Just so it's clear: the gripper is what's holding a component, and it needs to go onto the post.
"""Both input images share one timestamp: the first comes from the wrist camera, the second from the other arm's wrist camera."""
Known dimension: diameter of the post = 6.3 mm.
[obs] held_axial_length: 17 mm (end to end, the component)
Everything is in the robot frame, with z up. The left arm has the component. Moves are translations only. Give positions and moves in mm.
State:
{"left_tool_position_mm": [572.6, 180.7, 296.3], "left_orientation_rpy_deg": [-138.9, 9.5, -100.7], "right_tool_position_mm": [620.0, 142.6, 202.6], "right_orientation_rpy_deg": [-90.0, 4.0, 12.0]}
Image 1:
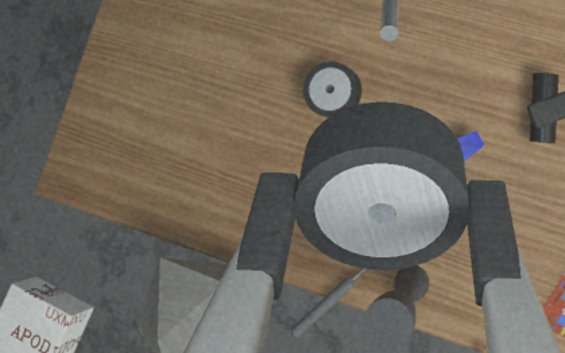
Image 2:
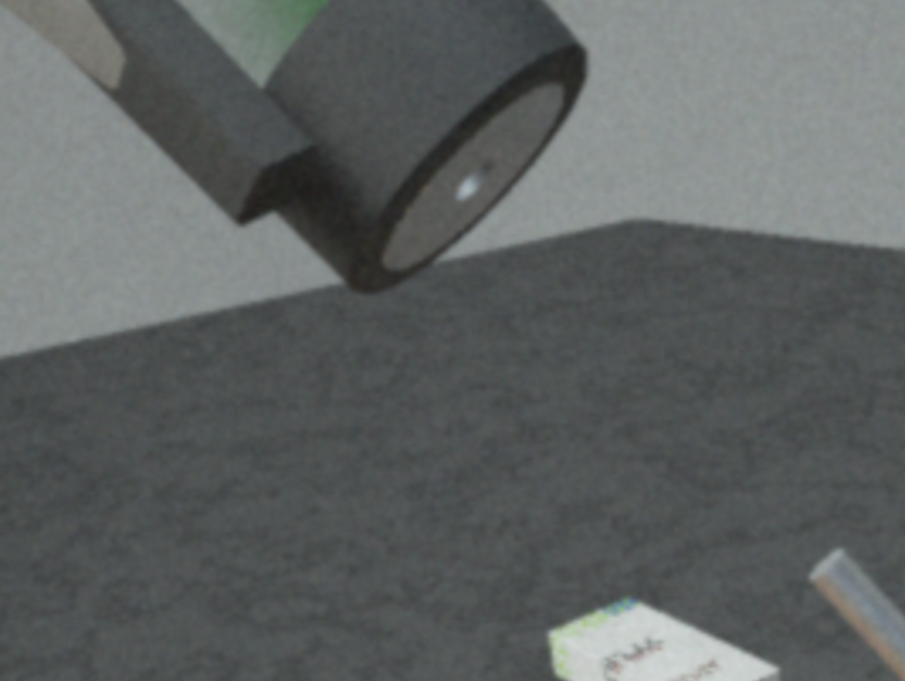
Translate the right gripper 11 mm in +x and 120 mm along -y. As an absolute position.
[631.0, 22.6, 202.6]
